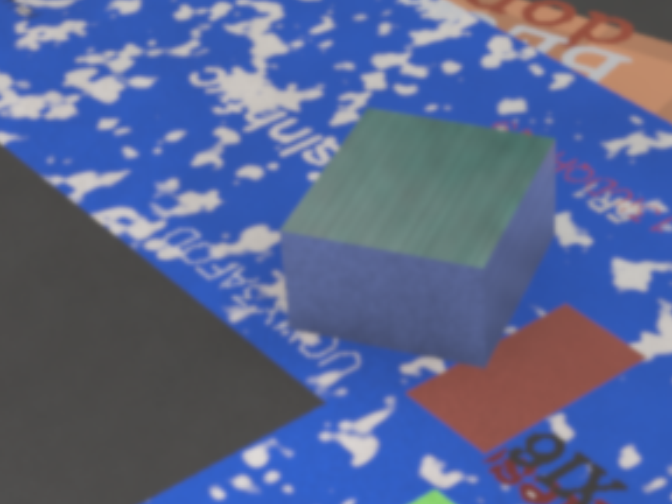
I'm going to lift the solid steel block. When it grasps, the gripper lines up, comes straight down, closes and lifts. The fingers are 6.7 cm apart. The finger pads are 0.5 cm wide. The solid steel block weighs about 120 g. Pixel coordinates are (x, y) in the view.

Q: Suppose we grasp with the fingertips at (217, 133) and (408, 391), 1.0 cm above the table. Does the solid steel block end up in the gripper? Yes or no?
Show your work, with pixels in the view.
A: Way in: clear.
The fingers overlap it by 0.6 cm from their tips.
They only catch its edge, so the first finger pushes it aside.
Answer: No
